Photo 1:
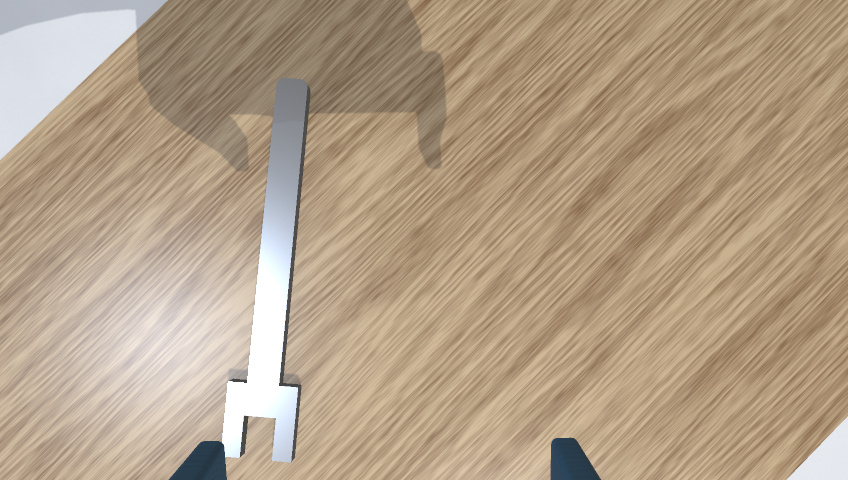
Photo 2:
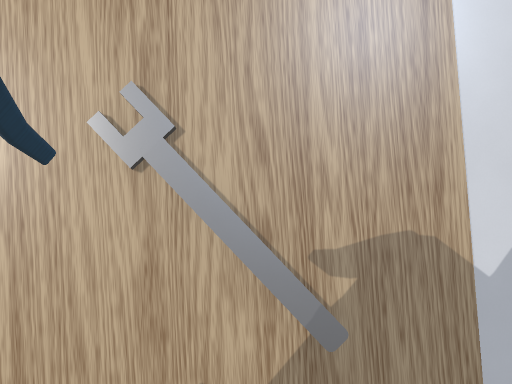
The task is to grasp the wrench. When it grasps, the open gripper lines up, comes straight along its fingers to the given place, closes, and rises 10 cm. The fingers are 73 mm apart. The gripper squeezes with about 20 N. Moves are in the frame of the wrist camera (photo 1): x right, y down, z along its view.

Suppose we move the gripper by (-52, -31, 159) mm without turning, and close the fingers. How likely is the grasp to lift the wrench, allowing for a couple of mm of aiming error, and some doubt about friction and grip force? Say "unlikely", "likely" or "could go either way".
likely
